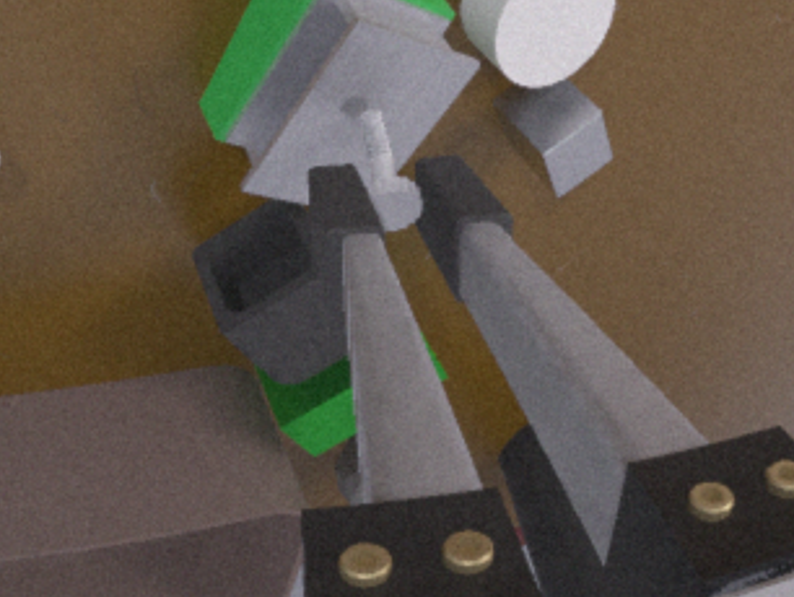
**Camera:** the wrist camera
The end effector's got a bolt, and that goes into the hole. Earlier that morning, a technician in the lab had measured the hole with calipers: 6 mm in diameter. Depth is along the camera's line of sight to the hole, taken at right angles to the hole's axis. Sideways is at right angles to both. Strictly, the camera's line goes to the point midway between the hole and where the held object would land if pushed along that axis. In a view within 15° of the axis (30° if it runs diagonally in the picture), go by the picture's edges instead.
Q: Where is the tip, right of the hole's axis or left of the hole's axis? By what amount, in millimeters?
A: 2.4 mm right
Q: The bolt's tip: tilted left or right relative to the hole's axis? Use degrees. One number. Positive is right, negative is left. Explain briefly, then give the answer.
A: Tip at [371, 117]
20 mm back along its center line: [386, 187]
If it were straight, that would be at [405, 184]
The difference has a component of 17.7 px left
At about 5.14 px/mm, that's 17.7 / 5.14 = 3.4 mm
Its back end leans asin(3.4 / 20) = 10° that way, so its tip points right
Final answer: 10
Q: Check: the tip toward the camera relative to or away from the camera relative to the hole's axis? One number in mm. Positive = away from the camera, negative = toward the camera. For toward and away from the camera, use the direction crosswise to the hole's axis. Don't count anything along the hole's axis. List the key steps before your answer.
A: Tip at [371, 117], hole at [353, 107]
Gap along the axis ≈ 1.8 mm
Pushed straight in, it lands at [368, 112]
Its miss has a component of 10.7 px away from the camera
Scale that way ≈ 3.24 px/mm
Offset = 10.7 / 3.24 = 3.3 mm
Final answer: 3.3
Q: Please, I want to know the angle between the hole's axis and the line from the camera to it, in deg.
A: 46
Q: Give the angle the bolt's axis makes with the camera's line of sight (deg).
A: 44
